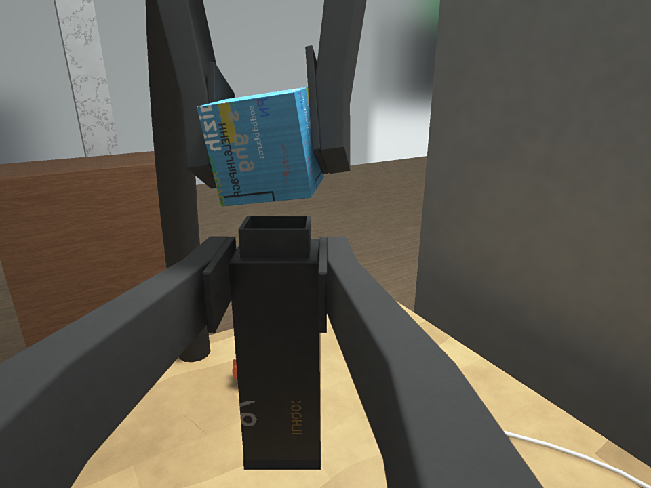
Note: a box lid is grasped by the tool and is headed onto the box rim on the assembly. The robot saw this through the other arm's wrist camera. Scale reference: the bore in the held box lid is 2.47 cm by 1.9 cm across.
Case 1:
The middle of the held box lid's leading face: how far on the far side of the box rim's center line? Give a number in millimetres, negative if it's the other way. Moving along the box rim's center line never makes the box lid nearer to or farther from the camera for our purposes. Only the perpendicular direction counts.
-4.3

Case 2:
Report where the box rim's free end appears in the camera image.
(276, 222)

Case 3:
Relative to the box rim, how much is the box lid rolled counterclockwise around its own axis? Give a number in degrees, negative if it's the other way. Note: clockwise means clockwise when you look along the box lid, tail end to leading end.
-9

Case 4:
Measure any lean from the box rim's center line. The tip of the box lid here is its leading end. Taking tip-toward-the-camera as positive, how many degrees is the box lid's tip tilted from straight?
-2 degrees

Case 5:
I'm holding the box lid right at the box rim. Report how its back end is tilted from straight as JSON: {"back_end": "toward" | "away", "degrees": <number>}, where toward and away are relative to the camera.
{"back_end": "toward", "degrees": 2}

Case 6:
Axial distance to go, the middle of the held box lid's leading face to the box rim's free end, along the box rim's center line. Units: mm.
11.5 mm

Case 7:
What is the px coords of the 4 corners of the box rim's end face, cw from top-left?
(247, 215), (310, 215), (309, 229), (238, 229)

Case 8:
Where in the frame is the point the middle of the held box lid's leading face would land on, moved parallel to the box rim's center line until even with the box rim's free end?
(276, 225)

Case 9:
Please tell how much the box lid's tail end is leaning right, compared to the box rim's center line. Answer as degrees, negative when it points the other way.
-9

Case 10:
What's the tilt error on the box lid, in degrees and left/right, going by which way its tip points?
9° right

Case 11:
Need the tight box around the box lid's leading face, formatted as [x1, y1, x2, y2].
[221, 178, 324, 206]

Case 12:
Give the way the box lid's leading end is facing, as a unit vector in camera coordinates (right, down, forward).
[0.15, 0.92, 0.37]

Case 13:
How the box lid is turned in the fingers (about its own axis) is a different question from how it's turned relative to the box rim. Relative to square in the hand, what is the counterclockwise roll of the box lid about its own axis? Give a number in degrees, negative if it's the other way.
-4

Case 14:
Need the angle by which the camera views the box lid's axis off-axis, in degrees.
76 deg

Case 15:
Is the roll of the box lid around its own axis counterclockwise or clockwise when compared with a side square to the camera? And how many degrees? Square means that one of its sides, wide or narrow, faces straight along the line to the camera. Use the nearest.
Clockwise, 18 deg
